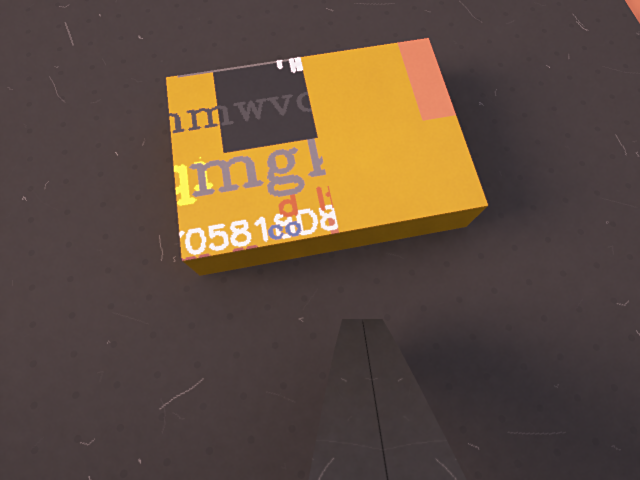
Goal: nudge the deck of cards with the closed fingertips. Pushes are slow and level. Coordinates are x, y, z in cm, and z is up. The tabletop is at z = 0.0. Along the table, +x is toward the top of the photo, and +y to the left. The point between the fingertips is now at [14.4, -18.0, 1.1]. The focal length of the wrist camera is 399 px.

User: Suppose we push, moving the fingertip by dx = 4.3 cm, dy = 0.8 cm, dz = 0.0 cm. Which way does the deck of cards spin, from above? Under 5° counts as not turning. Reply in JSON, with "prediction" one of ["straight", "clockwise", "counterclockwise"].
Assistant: {"prediction": "straight"}

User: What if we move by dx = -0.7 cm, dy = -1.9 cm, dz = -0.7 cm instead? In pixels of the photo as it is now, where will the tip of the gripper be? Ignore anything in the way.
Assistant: [429, 368]

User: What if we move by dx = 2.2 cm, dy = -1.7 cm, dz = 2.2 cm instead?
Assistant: [443, 231]

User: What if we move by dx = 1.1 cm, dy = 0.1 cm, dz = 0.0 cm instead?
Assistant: [353, 298]

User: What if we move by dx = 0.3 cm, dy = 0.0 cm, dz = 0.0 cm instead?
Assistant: [359, 328]
